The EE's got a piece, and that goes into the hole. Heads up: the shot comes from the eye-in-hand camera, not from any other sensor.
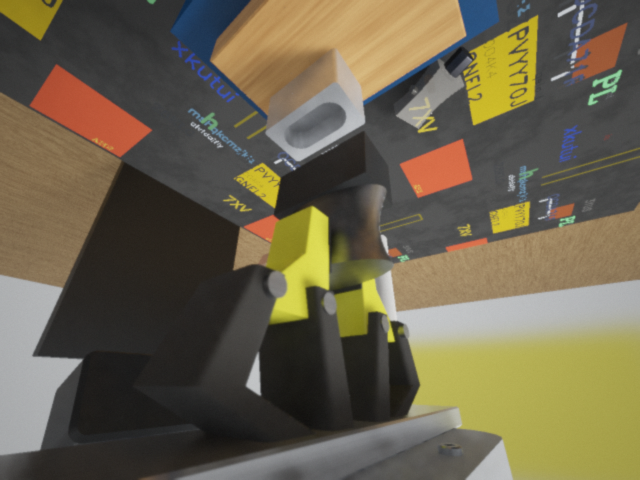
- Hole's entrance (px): (314, 127)
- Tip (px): (333, 153)
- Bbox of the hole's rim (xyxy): [284, 102, 346, 148]
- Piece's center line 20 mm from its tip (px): (331, 193)
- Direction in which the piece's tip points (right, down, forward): [0.06, -0.84, 0.53]
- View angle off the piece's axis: 40 degrees
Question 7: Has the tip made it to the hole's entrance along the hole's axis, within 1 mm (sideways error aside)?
No
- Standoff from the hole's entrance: 8 mm
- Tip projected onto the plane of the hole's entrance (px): (332, 138)
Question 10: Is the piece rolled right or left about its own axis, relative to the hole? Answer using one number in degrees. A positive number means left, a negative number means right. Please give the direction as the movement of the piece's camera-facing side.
0
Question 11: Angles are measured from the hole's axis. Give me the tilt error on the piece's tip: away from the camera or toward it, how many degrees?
Away from the camera, 4°
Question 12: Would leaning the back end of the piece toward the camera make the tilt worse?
Yes
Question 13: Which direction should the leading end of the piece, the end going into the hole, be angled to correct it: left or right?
left
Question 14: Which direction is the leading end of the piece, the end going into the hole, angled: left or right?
right
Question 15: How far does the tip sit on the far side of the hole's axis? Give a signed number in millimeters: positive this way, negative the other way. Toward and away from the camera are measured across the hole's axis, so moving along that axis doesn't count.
5
